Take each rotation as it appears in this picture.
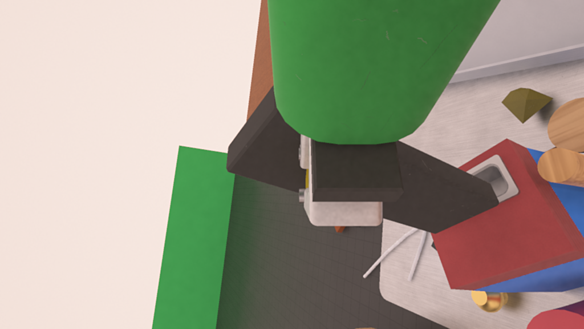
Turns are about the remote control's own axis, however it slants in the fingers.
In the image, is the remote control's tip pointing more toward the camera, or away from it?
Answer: away

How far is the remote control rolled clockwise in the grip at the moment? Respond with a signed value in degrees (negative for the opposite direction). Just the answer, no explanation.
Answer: -9
